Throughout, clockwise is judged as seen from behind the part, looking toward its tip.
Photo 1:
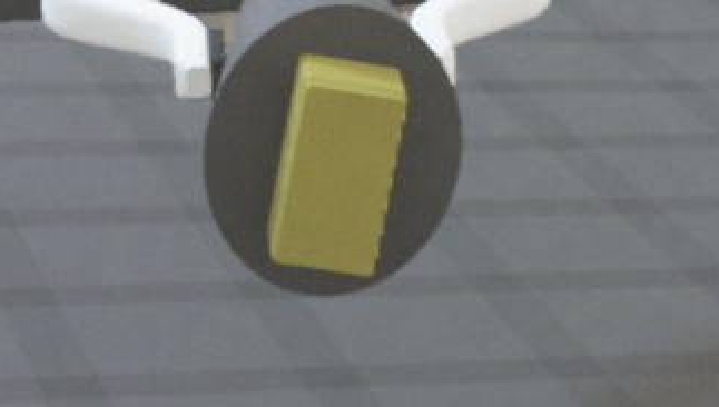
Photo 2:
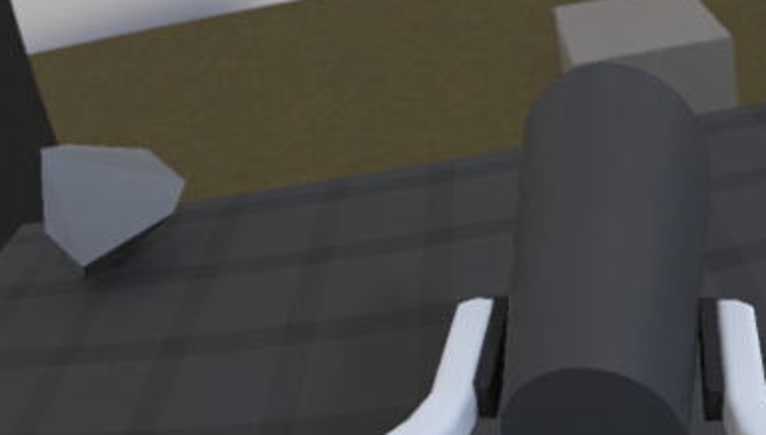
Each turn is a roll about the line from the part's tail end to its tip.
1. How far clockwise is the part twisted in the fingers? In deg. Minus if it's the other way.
-12

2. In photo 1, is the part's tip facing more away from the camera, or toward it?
Toward
